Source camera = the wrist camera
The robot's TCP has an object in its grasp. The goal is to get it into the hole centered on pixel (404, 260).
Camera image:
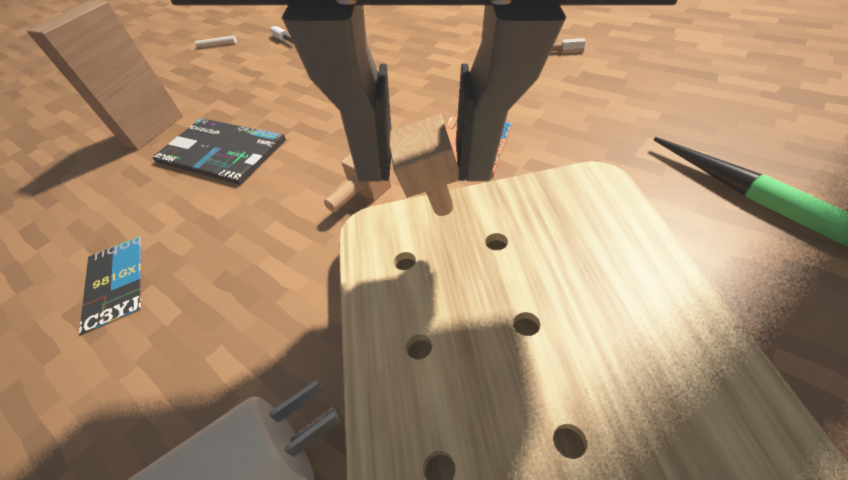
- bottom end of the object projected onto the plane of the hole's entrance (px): (448, 242)
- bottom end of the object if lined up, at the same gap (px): (395, 229)
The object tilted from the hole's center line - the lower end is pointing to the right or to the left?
right
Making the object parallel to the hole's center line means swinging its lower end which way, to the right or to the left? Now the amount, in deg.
left, 9 deg
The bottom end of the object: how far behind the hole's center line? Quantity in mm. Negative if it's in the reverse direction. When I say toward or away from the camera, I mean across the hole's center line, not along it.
5
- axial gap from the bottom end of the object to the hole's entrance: 21 mm
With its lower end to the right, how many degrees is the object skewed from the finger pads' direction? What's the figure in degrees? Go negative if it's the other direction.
16
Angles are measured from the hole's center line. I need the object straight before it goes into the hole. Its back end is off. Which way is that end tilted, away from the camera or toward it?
Toward the camera.
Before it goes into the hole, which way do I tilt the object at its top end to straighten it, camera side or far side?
Far side
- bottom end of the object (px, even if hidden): (444, 209)
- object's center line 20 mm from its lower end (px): (430, 174)
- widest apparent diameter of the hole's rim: 23 px
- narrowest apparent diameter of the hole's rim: 18 px
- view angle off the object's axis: 42 deg
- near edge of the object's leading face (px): (445, 215)
